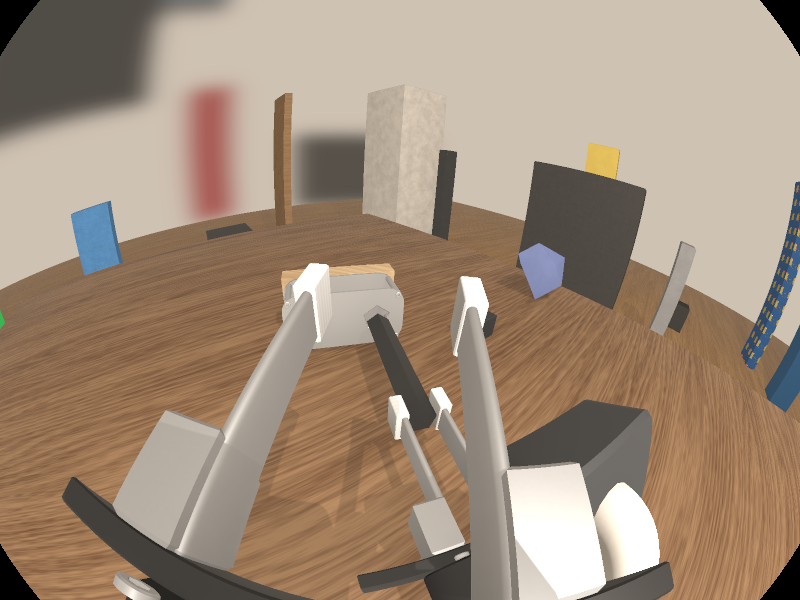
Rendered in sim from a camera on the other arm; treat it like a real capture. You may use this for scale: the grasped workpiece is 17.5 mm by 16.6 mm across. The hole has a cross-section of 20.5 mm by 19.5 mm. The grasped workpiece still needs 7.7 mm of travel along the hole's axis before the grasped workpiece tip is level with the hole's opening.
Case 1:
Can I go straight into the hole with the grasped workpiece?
Not yet. Move the grasped workpiece 1 mm right. Then push it straight in.

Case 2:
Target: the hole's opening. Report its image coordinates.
[376, 317]

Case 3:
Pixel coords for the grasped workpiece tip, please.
[377, 323]

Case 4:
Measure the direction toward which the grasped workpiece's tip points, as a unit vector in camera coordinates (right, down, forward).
[-0.29, -0.46, 0.84]

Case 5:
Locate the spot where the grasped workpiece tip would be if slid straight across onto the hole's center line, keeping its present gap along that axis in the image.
[379, 322]

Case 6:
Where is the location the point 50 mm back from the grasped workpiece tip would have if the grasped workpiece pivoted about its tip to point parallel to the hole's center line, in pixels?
[395, 363]

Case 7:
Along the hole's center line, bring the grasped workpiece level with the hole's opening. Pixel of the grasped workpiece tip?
[375, 318]

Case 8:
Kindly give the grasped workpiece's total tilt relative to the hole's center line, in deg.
0°
